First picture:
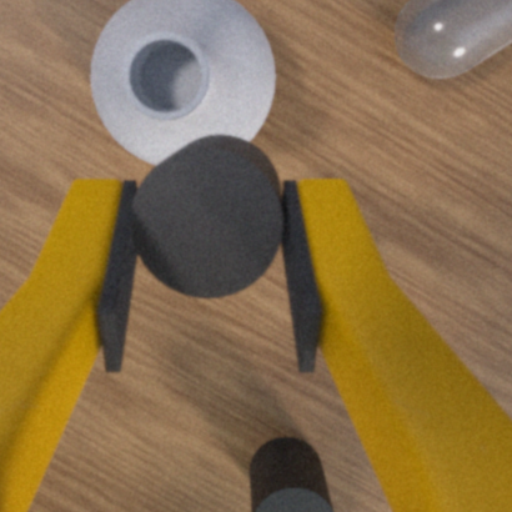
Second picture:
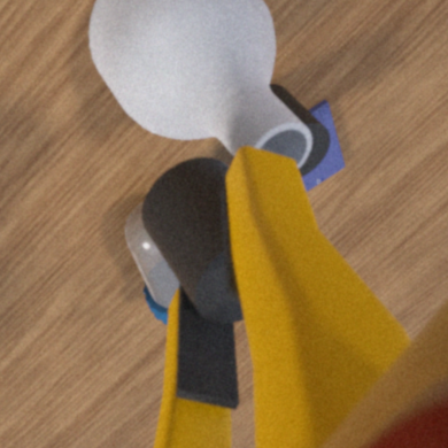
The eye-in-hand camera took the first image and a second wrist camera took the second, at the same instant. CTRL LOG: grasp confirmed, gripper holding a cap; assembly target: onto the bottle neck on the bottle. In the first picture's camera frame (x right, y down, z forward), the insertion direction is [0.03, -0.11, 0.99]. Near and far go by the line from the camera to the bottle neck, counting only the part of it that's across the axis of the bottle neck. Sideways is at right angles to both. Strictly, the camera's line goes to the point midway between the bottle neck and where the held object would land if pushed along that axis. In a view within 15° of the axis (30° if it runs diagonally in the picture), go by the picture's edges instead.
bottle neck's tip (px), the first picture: (165,76)
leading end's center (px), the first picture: (220,194)
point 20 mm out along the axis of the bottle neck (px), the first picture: (154,74)
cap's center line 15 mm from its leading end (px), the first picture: (213,208)
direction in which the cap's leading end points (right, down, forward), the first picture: [0.10, -0.11, 0.99]
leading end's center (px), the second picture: (189,201)
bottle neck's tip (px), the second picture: (280,155)
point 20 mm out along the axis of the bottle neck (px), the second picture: (324,204)
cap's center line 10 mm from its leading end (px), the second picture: (208,226)
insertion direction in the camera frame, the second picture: [-0.39, -0.66, 0.64]
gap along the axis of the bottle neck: 4 mm
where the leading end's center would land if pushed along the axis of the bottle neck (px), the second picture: (183,193)
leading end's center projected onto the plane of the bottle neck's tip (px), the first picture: (220,191)
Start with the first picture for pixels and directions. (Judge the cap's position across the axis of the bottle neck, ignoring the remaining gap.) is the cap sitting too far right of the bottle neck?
yes
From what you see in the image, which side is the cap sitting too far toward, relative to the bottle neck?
The right
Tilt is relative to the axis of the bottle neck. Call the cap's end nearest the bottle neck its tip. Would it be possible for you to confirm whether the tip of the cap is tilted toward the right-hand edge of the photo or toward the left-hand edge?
It is tilted toward the right-hand edge.
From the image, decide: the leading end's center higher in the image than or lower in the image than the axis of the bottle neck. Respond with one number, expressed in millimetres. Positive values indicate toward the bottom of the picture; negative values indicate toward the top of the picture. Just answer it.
24
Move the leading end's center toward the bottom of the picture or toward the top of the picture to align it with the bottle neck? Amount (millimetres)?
up, 24 mm
